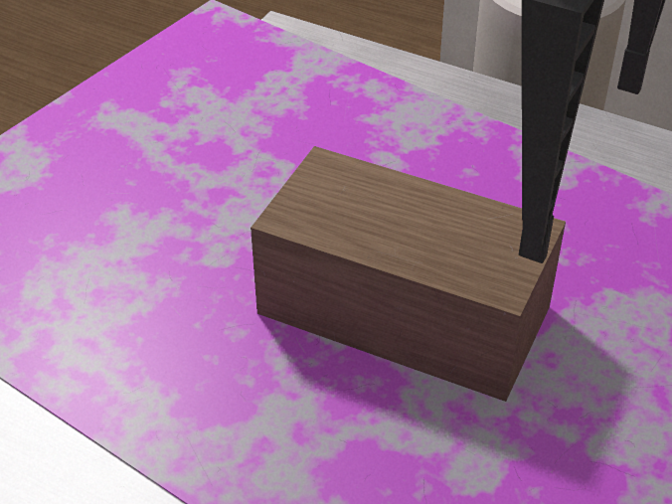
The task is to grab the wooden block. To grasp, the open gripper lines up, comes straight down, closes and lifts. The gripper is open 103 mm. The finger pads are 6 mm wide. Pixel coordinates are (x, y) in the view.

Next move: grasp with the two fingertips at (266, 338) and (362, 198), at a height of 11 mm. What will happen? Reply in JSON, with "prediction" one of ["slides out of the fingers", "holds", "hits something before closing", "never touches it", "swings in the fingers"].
{"prediction": "holds"}
